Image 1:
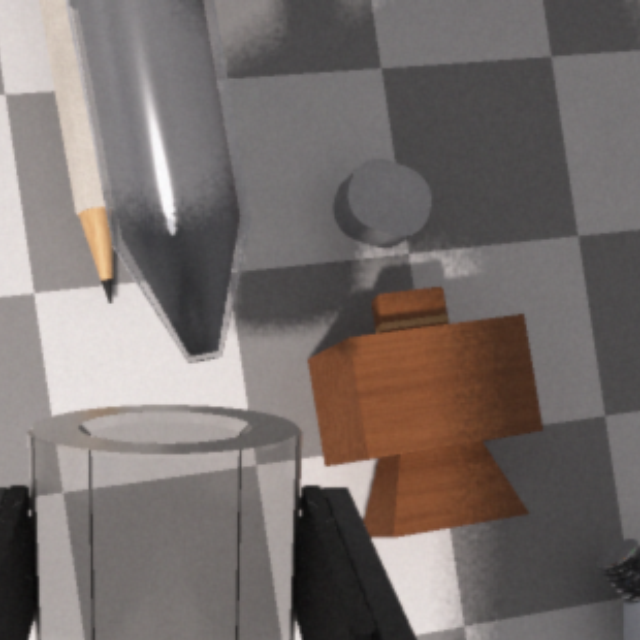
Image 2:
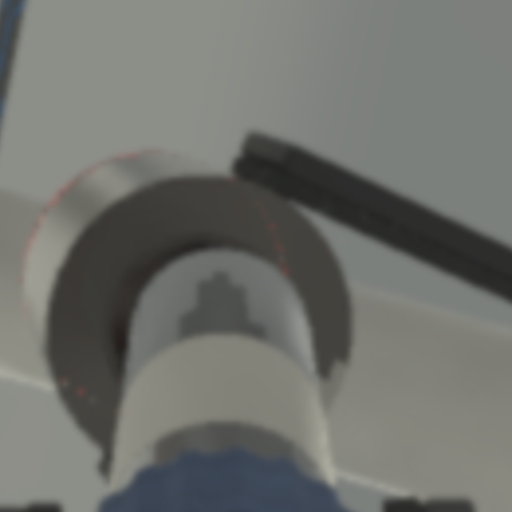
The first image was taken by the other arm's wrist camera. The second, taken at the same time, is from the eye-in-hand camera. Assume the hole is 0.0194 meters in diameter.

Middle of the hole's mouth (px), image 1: x=165, y=426
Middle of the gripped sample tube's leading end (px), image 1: x=205, y=359
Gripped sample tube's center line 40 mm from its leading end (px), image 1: x=144, y=25
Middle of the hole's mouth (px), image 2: x=201, y=332
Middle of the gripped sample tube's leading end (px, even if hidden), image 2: x=219, y=294
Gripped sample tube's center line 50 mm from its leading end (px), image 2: x=221, y=456
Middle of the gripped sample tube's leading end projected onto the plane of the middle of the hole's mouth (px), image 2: x=207, y=285
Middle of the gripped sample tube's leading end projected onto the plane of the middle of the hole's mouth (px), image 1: x=204, y=424

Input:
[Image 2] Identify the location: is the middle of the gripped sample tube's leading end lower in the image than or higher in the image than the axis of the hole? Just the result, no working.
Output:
Higher

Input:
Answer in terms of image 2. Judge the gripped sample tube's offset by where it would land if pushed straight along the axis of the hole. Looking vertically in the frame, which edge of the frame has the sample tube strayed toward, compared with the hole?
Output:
The top edge

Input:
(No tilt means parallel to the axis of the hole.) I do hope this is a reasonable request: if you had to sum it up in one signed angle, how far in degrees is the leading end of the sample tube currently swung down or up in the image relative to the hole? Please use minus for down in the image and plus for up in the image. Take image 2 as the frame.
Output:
+8°

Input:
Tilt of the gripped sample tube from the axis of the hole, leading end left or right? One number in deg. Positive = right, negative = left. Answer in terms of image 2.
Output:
8

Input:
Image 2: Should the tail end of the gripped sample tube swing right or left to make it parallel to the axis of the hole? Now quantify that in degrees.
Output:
Right, 8°
